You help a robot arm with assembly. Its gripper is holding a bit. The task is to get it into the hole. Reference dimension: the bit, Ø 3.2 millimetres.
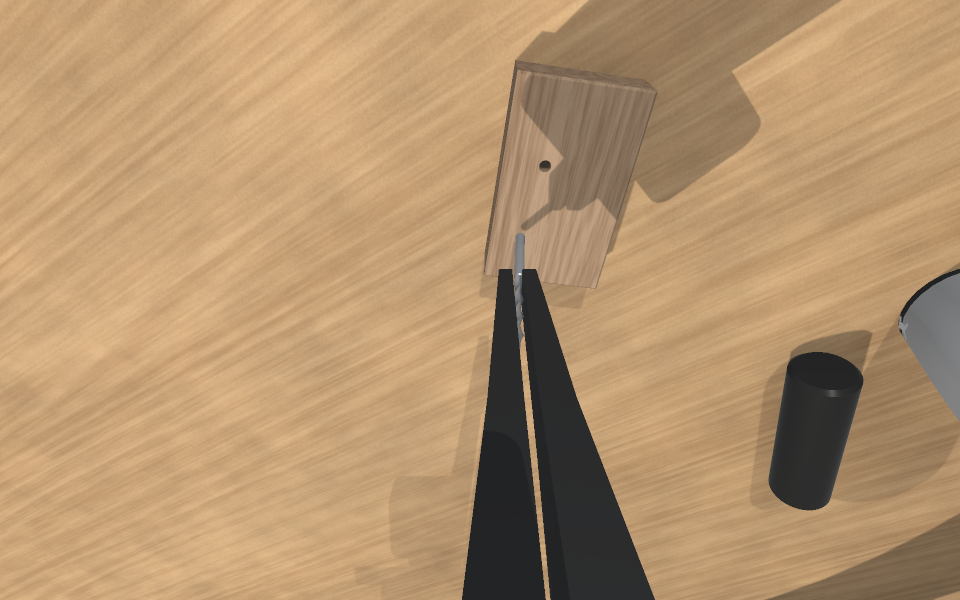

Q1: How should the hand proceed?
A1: Swing the bit's back end 4.1° right and 2.6° toward the camera, pivoting on its leading end. Shift the bit 12.4 mm right and 21.8 mm toward the camera. Then push it straight in.
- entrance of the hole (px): [545, 166]
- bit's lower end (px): [520, 236]
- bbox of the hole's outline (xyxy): [539, 160, 551, 172]
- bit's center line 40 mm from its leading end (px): [518, 306]
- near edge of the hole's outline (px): [544, 160]
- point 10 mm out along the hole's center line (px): [548, 177]
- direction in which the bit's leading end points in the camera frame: [0.07, -0.61, 0.79]
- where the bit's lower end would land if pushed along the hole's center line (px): [519, 231]
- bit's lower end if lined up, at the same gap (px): [546, 170]
